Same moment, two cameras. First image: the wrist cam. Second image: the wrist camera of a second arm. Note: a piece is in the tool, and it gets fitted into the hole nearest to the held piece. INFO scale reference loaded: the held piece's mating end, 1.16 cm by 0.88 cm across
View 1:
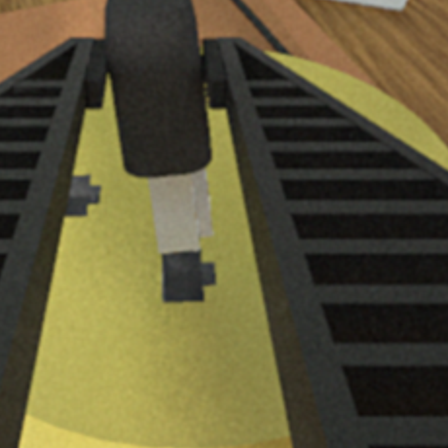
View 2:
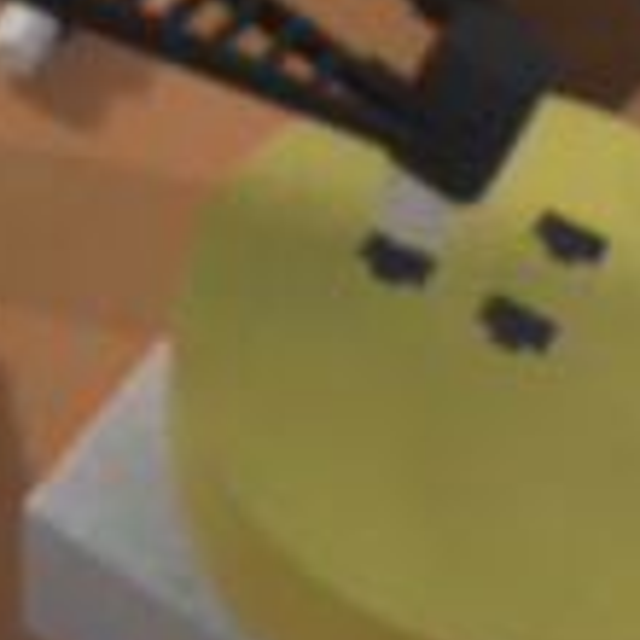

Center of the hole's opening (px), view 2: (397, 257)
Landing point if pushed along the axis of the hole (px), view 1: (182, 274)
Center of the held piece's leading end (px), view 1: (179, 232)
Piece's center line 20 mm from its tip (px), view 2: (450, 138)
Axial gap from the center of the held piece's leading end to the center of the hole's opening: 9.6 mm
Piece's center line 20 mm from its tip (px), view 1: (164, 123)
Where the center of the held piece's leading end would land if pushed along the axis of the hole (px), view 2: (398, 257)
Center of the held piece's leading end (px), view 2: (406, 218)
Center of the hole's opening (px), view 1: (182, 274)
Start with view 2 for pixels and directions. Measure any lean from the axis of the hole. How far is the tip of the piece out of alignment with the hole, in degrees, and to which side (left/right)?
11 degrees, left
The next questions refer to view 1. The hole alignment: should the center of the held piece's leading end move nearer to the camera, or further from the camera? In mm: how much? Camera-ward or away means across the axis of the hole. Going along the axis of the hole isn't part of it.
Nearer, 0.1 mm
